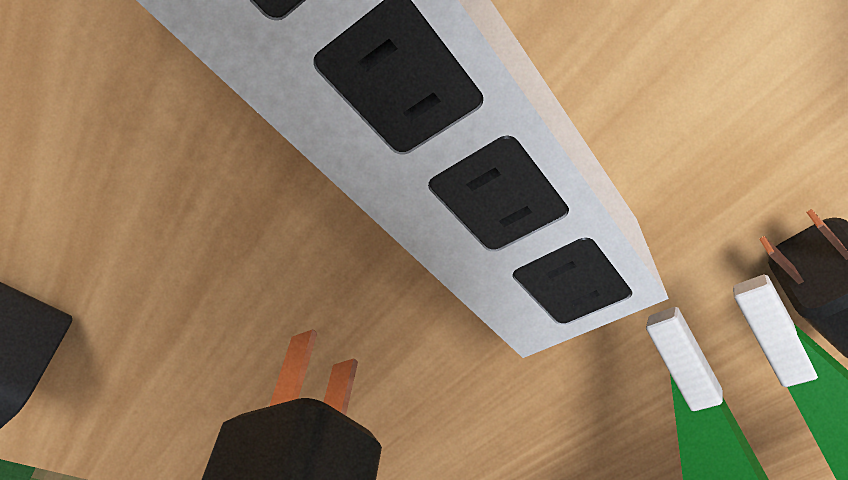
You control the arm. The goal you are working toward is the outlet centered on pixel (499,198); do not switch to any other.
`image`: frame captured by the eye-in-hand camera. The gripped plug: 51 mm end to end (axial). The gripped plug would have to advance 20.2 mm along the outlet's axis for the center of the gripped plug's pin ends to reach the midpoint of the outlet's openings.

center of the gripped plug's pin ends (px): (325, 348)
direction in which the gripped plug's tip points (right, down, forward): [0.13, -0.74, 0.66]
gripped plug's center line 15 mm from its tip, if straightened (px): (316, 410)
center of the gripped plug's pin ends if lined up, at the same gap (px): (510, 267)
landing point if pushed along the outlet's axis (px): (336, 278)
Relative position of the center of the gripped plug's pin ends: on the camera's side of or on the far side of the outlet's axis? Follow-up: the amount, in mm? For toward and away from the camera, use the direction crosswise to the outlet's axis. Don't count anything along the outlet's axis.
far side, 26 mm
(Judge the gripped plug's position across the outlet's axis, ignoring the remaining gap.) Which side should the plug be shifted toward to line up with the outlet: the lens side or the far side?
the lens side
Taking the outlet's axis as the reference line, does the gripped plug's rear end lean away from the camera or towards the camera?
away
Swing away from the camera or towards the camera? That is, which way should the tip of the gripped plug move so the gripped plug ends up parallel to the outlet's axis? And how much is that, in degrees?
away, 6 deg
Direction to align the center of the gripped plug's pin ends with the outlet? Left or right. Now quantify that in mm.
right, 36 mm
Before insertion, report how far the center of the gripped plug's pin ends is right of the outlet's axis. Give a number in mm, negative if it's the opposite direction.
-36
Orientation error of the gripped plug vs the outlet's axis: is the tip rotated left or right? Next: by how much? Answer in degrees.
right, 7 deg
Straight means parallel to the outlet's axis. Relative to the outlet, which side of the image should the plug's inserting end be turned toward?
Left
